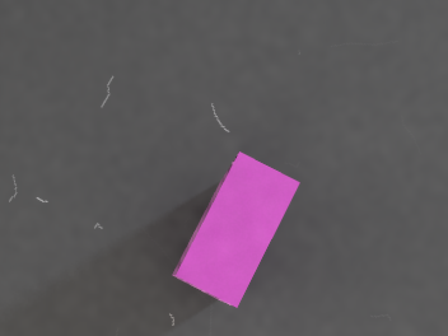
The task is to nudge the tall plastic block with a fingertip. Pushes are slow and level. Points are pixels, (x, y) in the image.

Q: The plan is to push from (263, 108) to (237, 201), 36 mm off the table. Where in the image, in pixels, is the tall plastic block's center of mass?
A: (227, 234)

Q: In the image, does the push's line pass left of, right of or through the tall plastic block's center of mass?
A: Through it

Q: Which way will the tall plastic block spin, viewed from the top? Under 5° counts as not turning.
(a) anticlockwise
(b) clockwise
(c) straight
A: c
